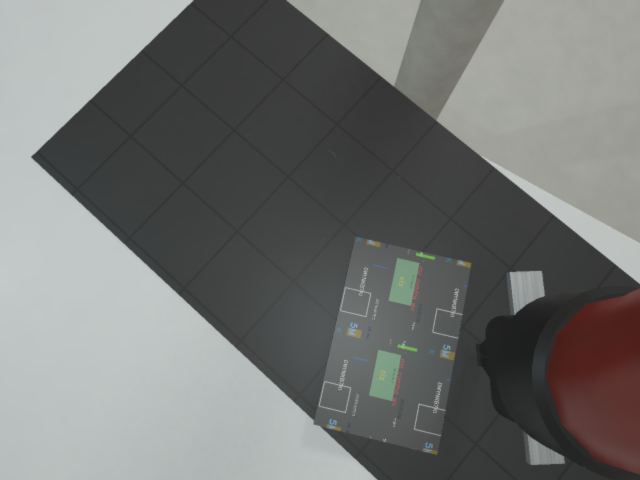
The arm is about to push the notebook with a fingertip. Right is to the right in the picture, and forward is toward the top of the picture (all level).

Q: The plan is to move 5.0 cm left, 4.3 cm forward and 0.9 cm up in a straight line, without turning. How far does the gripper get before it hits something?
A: About 1.6 cm
